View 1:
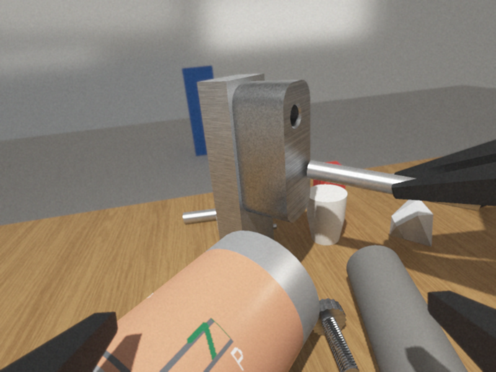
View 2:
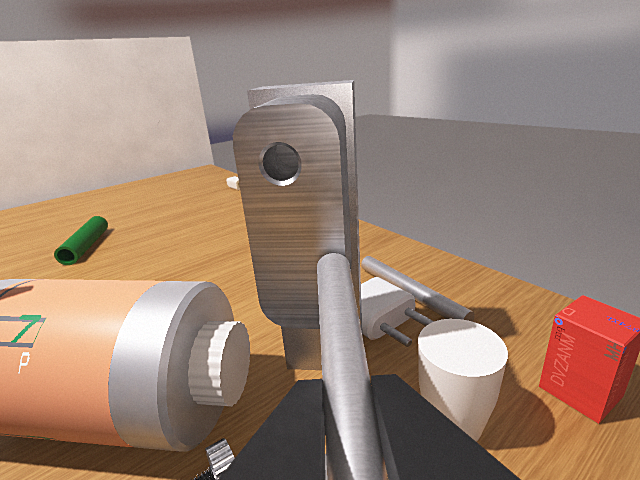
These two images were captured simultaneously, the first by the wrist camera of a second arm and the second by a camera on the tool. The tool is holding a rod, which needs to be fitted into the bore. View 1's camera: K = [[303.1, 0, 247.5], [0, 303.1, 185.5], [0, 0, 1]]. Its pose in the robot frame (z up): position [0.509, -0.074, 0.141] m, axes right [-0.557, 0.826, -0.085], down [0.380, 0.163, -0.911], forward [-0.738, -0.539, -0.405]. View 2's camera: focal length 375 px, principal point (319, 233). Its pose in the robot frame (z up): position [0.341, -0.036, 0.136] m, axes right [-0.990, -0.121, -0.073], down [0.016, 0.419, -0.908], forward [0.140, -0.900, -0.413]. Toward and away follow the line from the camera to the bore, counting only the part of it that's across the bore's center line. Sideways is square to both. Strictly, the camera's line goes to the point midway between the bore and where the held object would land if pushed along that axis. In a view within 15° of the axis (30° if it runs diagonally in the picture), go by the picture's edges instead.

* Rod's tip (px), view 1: (309, 169)
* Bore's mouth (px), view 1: (296, 115)
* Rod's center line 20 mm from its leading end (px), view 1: (344, 175)
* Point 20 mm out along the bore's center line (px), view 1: (334, 117)
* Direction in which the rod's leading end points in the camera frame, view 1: [-0.90, -0.20, 0.38]
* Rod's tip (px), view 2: (333, 266)
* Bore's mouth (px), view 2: (279, 164)
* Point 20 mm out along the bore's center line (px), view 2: (262, 184)
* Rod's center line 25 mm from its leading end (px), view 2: (339, 321)
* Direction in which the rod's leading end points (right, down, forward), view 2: [-0.03, -0.51, 0.86]
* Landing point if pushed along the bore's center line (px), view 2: (333, 265)
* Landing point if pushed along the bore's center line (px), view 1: (307, 169)
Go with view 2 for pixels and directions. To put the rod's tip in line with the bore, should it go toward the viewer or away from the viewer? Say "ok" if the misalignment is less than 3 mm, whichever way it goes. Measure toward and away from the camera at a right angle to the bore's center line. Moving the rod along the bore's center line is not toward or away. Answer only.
Toward
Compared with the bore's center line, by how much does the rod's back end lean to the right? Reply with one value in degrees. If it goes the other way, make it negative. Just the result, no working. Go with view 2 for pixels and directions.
10
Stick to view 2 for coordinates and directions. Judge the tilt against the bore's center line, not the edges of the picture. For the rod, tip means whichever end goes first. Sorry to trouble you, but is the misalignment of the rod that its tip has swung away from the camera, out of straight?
No
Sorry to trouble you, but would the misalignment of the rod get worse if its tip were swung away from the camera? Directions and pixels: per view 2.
No
